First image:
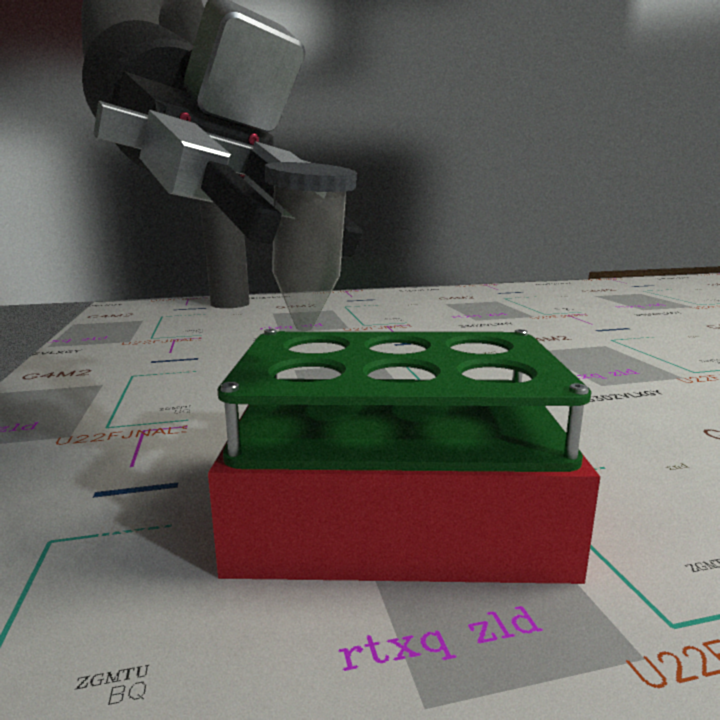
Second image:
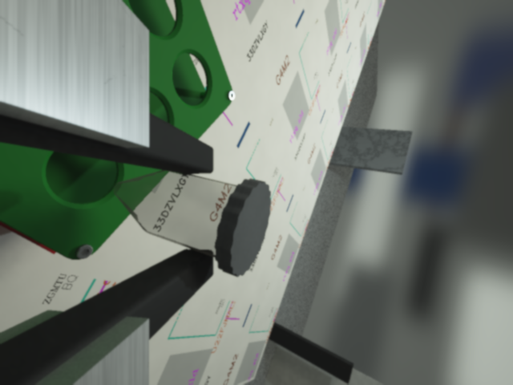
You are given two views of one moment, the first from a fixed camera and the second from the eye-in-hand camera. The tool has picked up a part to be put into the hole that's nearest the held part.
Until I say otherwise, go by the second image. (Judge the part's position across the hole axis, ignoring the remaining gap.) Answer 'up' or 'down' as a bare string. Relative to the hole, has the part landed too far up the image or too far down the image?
down

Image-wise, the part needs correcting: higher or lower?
Higher

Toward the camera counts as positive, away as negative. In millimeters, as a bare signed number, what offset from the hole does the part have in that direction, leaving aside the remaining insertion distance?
-4.5

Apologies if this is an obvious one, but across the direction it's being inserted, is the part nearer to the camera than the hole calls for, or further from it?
further

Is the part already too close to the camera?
No

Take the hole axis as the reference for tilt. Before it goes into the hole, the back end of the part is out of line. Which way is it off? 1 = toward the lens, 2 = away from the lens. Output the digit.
2
